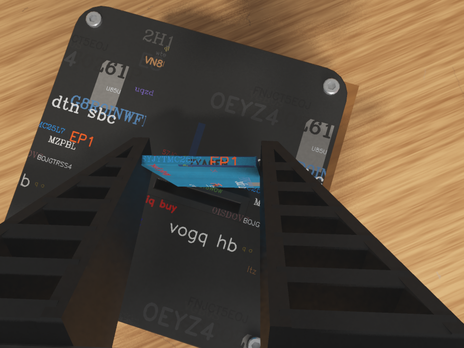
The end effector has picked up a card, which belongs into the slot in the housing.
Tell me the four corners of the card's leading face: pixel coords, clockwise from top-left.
(178, 179), (263, 180), (263, 188), (177, 186)
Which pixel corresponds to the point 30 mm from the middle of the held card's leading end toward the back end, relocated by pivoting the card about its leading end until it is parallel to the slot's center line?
(211, 170)
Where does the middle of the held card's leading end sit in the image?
(220, 183)
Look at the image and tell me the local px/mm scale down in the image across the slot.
3.6
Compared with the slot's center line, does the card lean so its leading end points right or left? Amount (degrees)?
right, 4.7 deg
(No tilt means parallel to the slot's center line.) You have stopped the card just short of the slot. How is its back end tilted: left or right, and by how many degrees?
Left, 4.7°
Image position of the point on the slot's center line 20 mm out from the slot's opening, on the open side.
(186, 190)
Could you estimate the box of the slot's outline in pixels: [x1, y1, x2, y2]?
[153, 178, 240, 213]
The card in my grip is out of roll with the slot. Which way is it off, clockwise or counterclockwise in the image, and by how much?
Counterclockwise, by 15.2°.
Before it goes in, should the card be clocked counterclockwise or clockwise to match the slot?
clockwise
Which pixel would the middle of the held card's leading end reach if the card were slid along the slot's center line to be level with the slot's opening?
(220, 184)
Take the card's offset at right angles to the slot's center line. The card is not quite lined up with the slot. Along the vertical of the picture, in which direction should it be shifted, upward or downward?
Downward
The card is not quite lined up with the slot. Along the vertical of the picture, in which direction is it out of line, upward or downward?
Upward
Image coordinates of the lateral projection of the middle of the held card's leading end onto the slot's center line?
(196, 195)
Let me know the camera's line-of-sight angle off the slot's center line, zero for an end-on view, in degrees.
7.6 deg
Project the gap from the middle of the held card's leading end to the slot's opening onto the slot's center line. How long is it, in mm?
Unclear when looking along the axis: about 0 to 3 mm. A side view would settle it.
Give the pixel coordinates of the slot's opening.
(196, 195)
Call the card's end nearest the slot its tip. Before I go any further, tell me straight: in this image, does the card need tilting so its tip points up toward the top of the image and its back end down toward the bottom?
Yes
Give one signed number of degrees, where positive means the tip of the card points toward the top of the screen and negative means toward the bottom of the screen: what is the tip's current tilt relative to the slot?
-3.3
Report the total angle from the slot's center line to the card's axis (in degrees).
5.8 deg
